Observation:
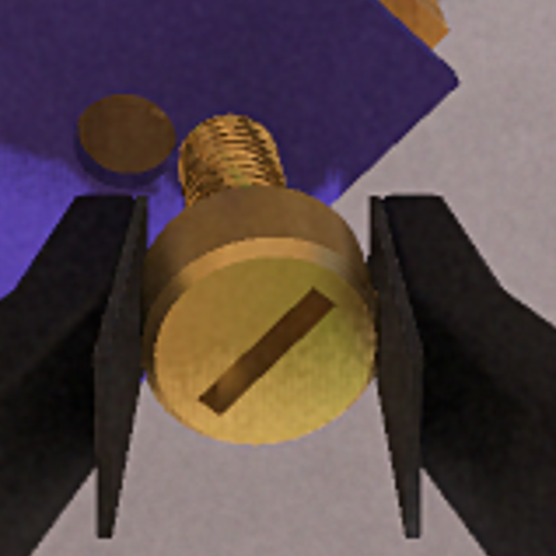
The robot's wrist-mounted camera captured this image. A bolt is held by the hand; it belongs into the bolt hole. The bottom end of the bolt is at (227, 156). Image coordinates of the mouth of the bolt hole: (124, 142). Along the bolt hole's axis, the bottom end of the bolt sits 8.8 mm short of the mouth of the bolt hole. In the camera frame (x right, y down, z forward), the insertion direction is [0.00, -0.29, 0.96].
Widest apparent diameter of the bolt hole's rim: 103 px
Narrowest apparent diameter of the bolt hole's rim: 94 px
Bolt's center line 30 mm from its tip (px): (256, 305)
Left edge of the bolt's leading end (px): (179, 153)
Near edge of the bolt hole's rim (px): (131, 94)
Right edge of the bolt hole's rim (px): (176, 149)
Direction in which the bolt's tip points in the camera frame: [-0.12, -0.34, 0.93]
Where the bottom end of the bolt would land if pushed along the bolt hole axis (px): (229, 126)
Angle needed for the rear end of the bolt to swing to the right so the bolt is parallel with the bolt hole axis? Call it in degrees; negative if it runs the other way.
-7.1
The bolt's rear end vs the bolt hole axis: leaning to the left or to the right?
Right
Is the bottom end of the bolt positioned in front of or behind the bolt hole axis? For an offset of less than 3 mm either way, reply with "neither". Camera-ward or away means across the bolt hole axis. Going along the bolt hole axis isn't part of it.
In front
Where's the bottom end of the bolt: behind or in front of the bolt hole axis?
In front
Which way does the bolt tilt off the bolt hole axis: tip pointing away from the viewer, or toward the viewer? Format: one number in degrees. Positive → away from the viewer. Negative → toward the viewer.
-2.2
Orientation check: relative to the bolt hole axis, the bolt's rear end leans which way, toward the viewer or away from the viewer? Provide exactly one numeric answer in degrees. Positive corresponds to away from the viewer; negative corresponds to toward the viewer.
2.2
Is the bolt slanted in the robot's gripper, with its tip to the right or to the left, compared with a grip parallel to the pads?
Left
